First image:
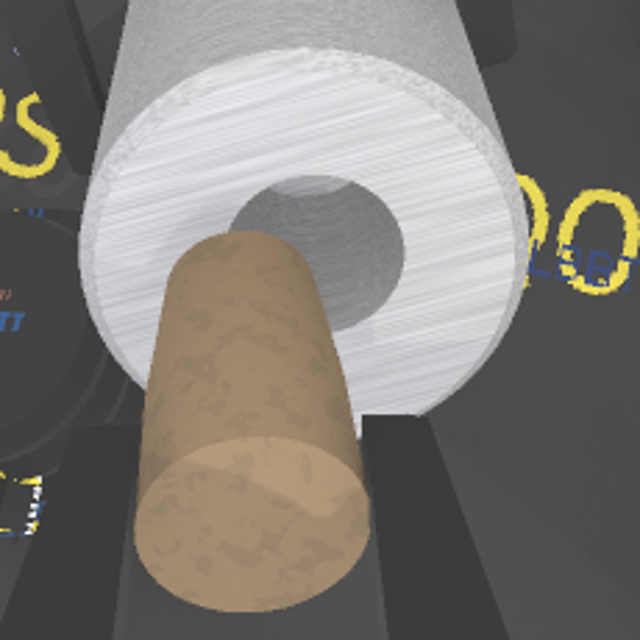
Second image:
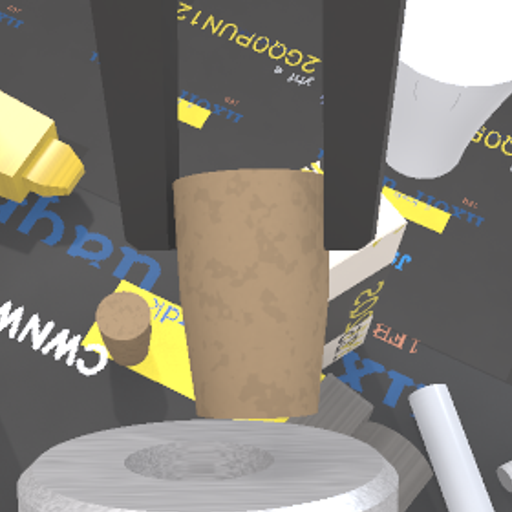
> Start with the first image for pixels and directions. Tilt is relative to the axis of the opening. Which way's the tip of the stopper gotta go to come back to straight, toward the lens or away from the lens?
Away

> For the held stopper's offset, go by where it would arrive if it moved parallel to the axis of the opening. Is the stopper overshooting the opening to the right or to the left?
left

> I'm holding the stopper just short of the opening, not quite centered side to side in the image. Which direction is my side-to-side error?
Leftward.

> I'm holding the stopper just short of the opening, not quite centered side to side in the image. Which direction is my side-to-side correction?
Rightward.

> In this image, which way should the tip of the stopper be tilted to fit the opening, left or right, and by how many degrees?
Right, 3 degrees

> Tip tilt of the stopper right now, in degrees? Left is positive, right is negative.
+3°

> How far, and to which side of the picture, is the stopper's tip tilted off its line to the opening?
3° to the left
